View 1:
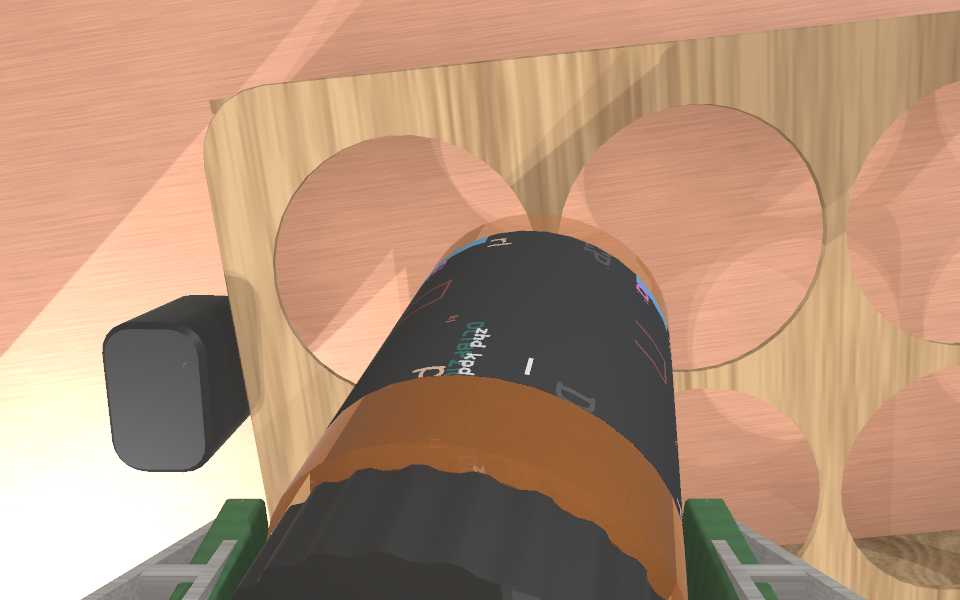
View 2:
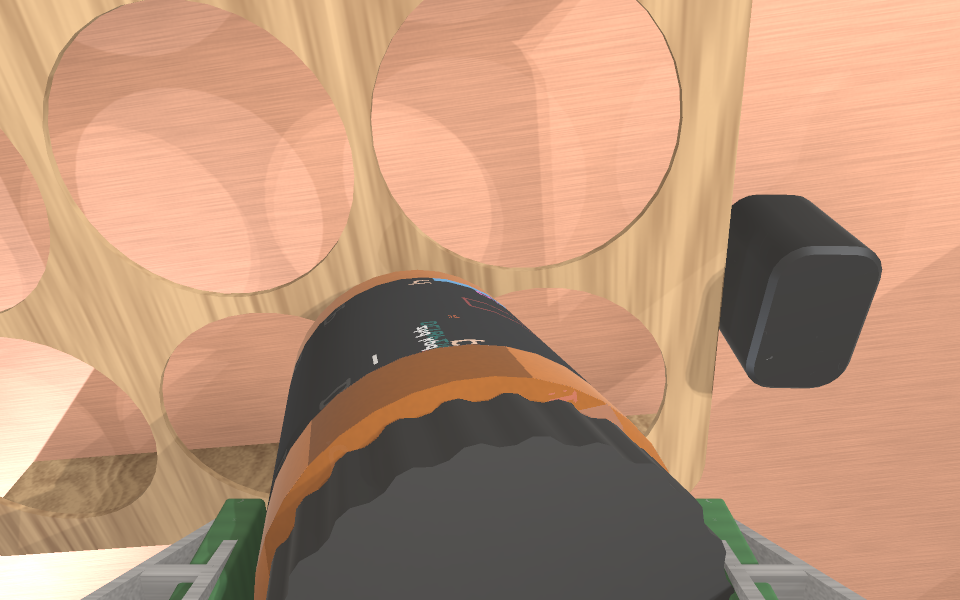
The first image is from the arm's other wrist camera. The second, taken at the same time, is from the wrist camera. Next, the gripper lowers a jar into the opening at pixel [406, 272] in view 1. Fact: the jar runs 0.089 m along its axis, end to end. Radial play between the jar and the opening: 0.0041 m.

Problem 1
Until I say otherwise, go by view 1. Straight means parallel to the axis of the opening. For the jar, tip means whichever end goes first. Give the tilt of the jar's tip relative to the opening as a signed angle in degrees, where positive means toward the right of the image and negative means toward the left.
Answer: +13°

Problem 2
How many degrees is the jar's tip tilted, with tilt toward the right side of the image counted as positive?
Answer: 13°

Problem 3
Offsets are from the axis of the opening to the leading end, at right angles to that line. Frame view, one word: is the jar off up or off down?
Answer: down

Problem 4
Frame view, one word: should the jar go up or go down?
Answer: up

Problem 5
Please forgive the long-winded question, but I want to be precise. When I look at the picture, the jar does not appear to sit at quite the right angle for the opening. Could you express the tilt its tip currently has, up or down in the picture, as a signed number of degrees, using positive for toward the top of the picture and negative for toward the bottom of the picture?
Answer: +16°

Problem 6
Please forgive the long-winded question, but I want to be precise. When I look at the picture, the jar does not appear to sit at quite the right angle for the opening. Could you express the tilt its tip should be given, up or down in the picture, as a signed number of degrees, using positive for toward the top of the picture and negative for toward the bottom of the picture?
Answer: -16°
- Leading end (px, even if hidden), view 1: x=541, y=325
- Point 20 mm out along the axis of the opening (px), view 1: x=395, y=287
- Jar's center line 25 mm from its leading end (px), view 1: x=524, y=388
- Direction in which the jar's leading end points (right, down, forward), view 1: [0.22, -0.47, 0.86]
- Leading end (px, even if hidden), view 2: x=414, y=384
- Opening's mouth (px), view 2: x=542, y=395
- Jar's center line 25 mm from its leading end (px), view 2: x=429, y=426
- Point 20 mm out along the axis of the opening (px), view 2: x=549, y=448
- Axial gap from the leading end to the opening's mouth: 0.95 cm
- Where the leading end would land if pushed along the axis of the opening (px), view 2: x=417, y=361
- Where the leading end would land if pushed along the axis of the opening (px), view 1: x=538, y=316
